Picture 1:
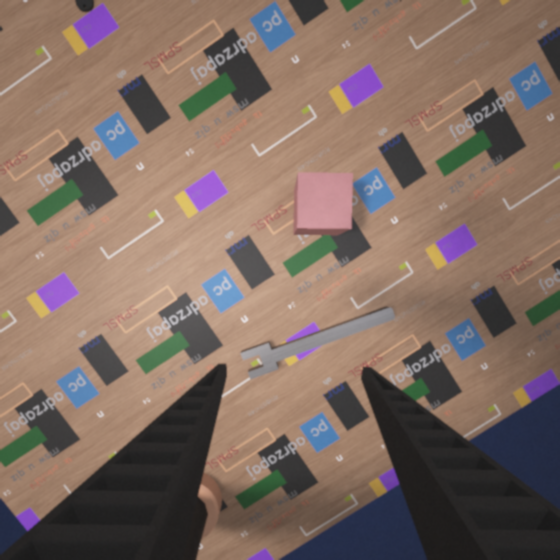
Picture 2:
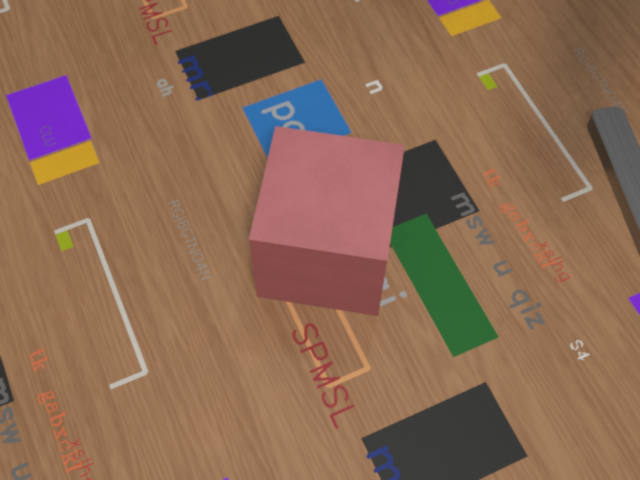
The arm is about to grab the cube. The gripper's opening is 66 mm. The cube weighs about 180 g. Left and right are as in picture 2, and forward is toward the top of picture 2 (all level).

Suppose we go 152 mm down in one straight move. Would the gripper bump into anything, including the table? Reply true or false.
false
